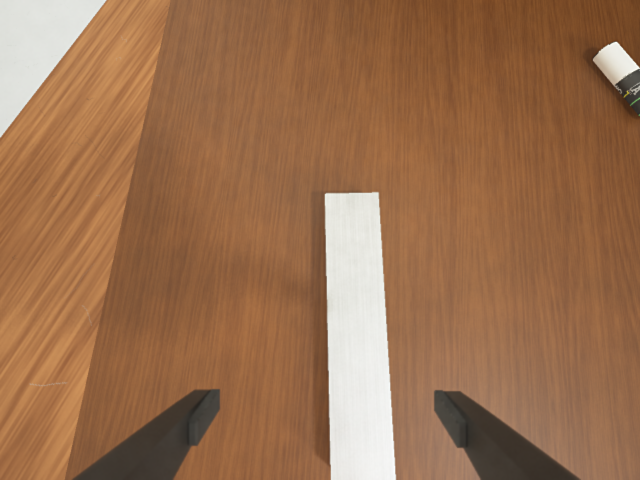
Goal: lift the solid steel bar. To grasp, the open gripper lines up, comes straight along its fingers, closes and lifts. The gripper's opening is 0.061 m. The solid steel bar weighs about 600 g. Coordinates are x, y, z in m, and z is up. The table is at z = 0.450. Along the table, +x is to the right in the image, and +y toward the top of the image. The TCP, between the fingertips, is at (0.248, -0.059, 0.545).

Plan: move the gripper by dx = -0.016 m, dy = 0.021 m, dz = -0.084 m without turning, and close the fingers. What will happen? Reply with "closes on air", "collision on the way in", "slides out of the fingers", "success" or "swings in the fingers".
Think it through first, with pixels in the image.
Open fingertips: (237, 328) and (354, 329)
Their height above the table: 0.011 m
Way in: a finger hits the solid steel bar at (359, 338).
Answer: collision on the way in
